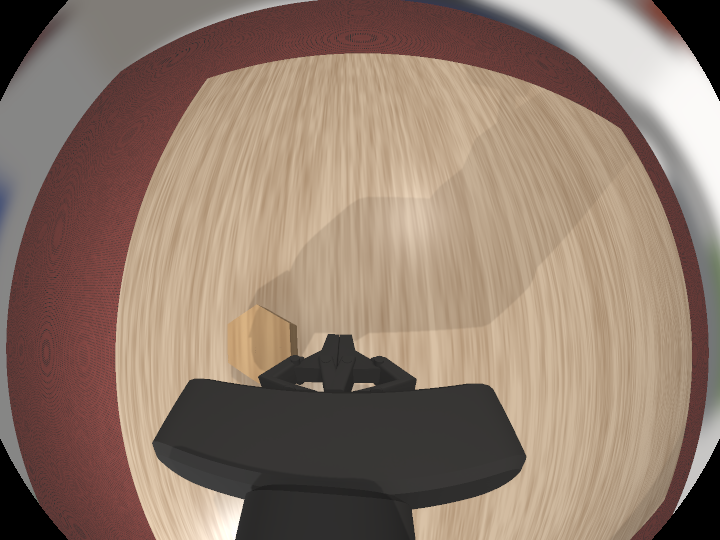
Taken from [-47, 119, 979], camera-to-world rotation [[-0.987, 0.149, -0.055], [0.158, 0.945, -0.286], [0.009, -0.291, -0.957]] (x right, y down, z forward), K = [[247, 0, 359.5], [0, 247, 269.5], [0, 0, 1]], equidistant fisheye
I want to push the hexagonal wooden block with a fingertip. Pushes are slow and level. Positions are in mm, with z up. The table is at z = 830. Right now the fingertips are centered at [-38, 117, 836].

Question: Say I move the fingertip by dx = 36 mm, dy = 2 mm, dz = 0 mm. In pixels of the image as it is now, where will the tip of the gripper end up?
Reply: [280, 352]

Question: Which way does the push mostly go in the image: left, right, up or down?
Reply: left

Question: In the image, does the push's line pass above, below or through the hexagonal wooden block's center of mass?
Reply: Below it

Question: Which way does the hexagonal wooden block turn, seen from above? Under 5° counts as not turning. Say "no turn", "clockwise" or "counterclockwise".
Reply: clockwise

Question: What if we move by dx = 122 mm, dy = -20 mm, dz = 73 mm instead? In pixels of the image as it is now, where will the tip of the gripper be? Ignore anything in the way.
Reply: [85, 307]

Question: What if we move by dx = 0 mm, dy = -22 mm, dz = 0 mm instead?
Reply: [334, 303]

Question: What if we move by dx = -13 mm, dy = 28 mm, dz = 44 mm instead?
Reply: [376, 402]

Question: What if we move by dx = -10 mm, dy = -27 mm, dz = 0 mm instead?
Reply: [350, 292]
